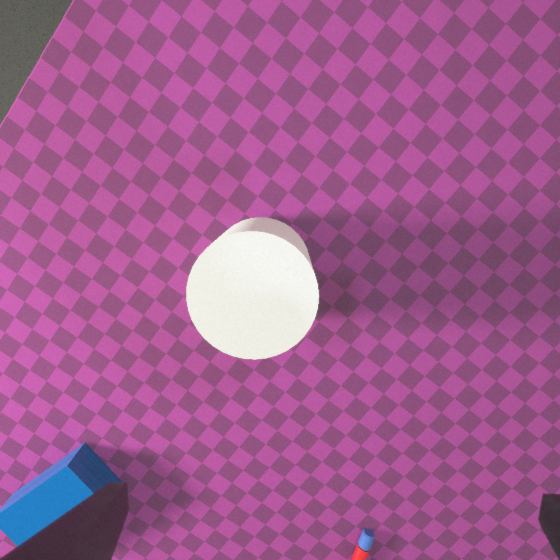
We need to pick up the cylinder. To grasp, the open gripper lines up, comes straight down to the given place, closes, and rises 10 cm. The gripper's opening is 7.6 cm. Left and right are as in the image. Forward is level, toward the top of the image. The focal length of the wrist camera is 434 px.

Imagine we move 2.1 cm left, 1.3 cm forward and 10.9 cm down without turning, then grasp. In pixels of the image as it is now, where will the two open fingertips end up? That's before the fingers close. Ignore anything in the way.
(166, 285) and (346, 289)

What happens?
The fingers miss it, and close on air.
